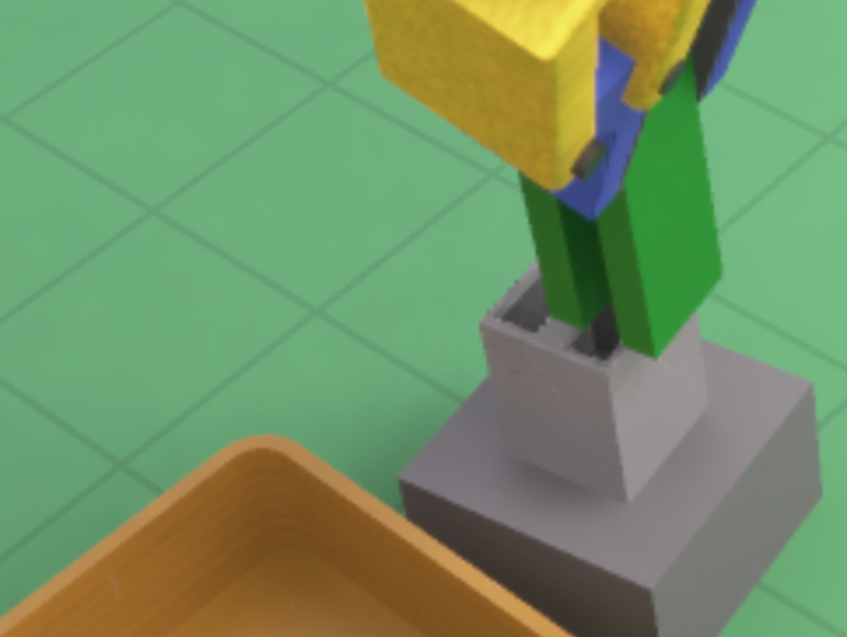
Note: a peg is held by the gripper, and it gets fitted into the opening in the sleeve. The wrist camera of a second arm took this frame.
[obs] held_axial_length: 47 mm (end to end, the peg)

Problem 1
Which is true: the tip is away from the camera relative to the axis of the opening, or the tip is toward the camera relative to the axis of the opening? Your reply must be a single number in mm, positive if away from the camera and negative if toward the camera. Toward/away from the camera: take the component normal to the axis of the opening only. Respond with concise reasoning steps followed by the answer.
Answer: Tip at [638, 299], opening at [585, 296]
Gap along the axis ≈ 5.7 mm
Pushed straight in, it lands at [642, 330]
Its miss has a component of 42.1 px toward the camera
Scale that way ≈ 5.35 px/mm
Offset = 42.1 / 5.35 = 7.9 mm
Answer: -7.9
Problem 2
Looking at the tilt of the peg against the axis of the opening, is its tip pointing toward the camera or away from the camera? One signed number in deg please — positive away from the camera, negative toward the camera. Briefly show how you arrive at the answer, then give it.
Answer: If it were straight, the peg would be seen about 45° from end-on
It's seen about 43° from end-on
Its top leans 45 - 43 = 2° toward the camera, so its tip points away from the camera
Answer: +2
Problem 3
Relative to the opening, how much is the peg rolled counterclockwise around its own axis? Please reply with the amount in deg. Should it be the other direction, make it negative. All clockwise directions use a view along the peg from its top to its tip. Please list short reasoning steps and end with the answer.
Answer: Across its tip, its midline runs from [589, 280] to [687, 318]
Matched to the opening, that would run from [589, 280] to [687, 318]
So it's rolled about 0°
Answer: 0
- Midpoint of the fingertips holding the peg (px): [594, 100]
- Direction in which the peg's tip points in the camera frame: [0.07, 0.69, 0.72]
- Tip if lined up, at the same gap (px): [580, 265]
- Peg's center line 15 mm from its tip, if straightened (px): [625, 214]
